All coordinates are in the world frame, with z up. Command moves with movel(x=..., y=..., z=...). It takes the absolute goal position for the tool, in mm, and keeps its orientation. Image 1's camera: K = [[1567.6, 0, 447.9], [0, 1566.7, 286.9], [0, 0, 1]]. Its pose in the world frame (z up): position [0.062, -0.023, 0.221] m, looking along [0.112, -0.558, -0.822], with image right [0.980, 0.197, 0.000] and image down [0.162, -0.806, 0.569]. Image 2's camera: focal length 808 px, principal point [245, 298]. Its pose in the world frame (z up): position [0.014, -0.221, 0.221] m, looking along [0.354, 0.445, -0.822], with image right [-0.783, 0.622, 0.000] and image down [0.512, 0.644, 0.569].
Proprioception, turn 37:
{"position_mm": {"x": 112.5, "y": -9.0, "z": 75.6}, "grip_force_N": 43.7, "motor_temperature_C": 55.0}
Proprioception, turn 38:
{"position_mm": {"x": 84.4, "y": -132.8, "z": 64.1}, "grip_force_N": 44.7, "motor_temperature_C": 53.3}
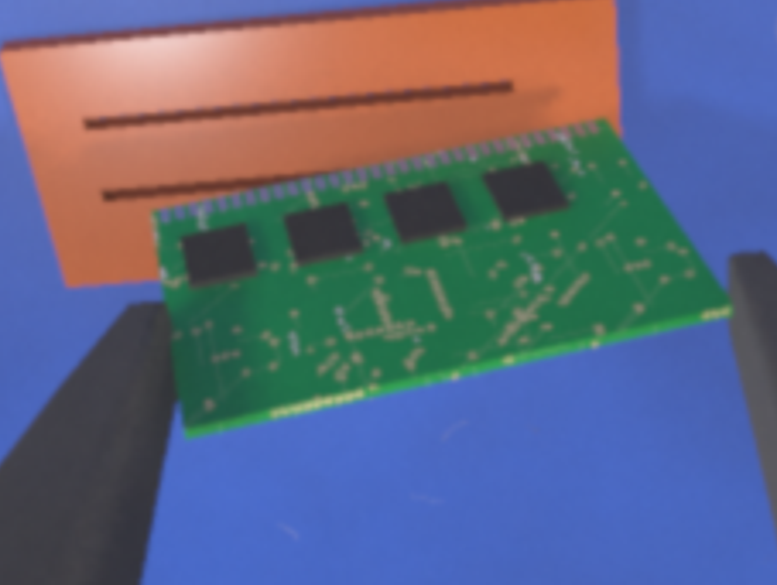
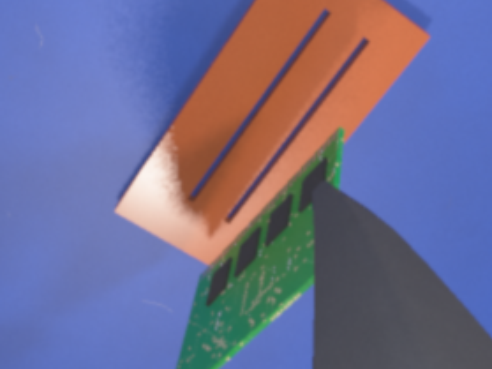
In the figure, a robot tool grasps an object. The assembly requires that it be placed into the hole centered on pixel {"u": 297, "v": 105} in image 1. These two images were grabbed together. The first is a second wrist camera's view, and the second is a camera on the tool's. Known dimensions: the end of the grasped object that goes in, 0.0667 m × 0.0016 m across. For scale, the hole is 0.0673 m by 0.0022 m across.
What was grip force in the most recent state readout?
44.7 N
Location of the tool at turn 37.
{"x": 112.5, "y": -9.0, "z": 75.6}
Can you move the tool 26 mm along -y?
movel(x=84.4, y=-158.8, z=64.1)
